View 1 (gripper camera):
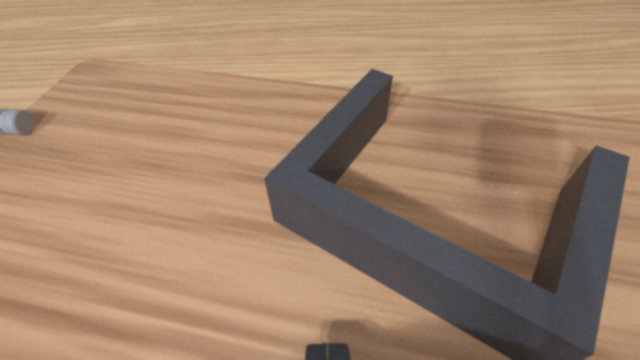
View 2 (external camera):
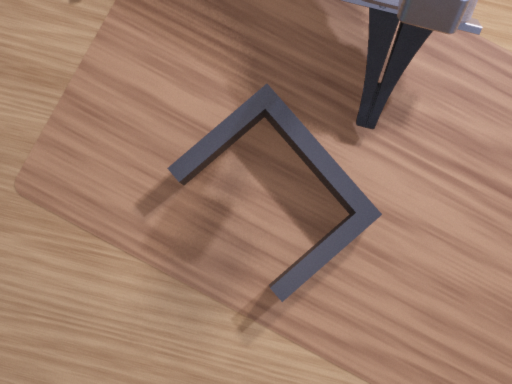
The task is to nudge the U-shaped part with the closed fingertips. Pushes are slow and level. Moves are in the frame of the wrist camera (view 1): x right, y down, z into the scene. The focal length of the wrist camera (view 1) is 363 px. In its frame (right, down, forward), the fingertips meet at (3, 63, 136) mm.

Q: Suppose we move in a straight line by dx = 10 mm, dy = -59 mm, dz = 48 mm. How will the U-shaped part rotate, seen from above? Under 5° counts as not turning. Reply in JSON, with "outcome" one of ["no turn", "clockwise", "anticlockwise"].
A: {"outcome": "clockwise"}
